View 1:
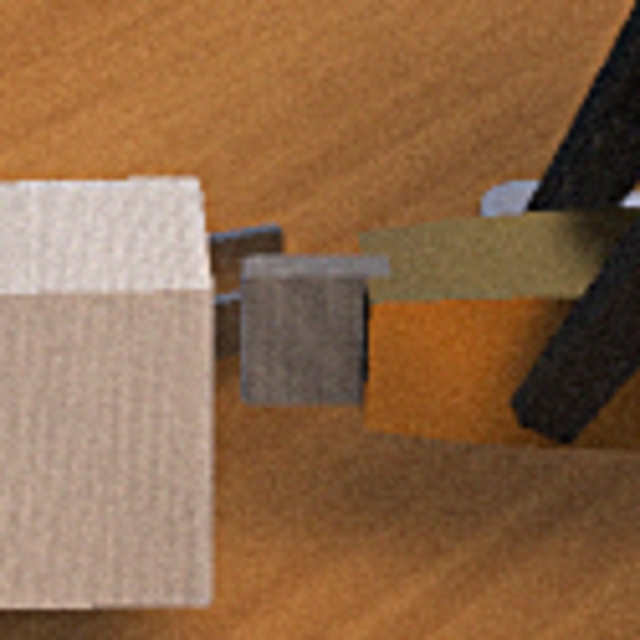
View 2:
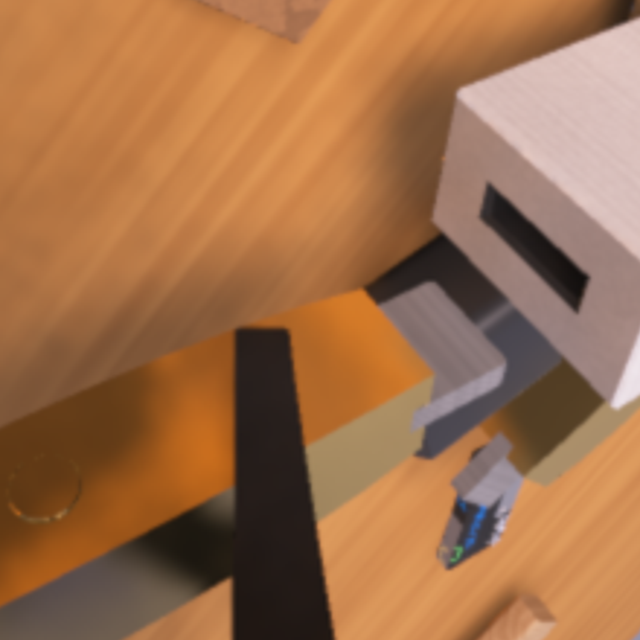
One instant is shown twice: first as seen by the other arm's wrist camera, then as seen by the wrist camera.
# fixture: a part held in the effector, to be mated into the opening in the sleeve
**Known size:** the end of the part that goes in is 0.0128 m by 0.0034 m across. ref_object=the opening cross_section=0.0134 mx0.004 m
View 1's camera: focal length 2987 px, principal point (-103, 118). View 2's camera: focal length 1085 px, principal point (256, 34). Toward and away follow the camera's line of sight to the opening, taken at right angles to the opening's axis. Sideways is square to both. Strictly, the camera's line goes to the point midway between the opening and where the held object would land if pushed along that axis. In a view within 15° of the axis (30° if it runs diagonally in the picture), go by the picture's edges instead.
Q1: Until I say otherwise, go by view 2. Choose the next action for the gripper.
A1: Shift the part 4.7 mm up in the image and 13.0 mm toward the camera. Then slide it straight in.
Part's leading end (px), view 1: (242, 331)
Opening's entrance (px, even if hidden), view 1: (206, 389)
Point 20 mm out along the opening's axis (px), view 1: (452, 384)
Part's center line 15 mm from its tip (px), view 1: (416, 329)
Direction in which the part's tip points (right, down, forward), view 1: [-1.00, 0.01, 0.05]
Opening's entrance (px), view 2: (531, 245)
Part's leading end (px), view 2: (467, 329)
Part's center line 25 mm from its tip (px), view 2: (270, 428)
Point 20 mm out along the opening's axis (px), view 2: (371, 324)
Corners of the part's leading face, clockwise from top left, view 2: (434, 282), (506, 360), (501, 380), (431, 302)
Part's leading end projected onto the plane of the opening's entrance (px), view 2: (493, 316)
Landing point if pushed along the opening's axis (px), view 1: (198, 332)
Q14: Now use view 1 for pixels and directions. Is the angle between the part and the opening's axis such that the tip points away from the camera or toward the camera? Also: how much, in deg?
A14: 0 deg
